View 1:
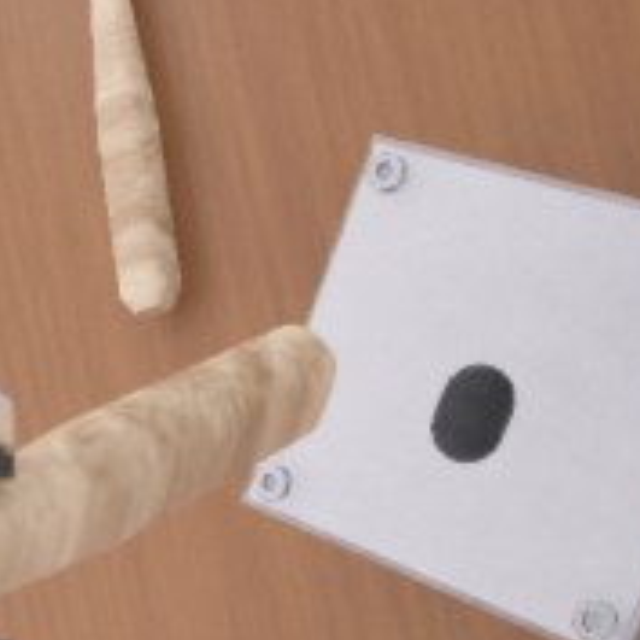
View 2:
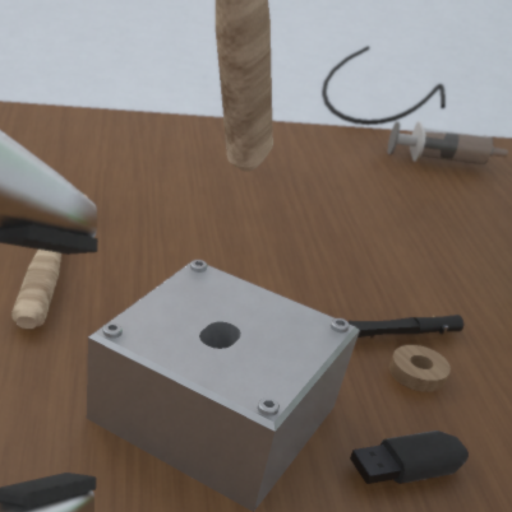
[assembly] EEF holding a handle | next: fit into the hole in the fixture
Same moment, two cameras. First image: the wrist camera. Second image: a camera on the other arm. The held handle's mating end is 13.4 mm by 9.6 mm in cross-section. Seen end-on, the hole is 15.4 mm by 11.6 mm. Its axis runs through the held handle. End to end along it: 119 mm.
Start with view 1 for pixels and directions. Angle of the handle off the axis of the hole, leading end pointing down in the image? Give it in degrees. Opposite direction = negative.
-23
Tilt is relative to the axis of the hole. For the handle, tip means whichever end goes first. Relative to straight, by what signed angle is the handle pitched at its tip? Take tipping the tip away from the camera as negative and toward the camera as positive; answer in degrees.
+3°
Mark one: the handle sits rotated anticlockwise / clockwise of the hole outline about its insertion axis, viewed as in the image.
clockwise
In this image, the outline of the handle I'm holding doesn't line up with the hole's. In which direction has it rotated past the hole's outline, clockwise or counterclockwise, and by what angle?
Clockwise, 10°.
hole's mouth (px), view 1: (472, 413)
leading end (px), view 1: (311, 373)
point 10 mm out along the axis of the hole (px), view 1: (451, 408)
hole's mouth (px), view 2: (220, 334)
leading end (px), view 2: (250, 161)
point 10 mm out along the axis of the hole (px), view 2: (224, 309)
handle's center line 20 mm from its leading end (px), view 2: (246, 98)
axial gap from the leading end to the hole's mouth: 58.7 mm
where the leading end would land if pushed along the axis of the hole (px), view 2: (220, 335)
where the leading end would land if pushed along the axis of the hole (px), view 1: (472, 414)
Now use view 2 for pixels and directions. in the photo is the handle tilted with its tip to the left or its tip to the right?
right
